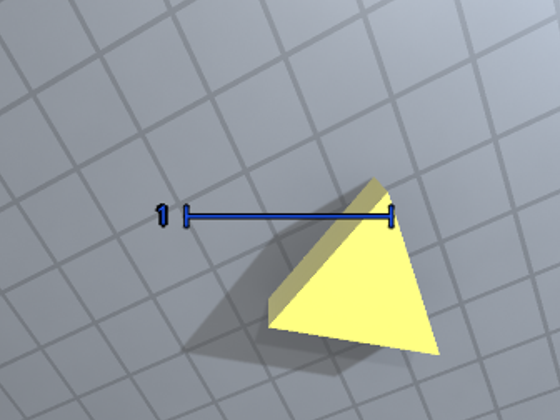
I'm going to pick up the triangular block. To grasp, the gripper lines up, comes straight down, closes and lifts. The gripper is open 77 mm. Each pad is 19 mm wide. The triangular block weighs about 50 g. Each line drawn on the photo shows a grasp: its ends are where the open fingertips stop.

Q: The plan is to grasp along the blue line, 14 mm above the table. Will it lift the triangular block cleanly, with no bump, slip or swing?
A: No.
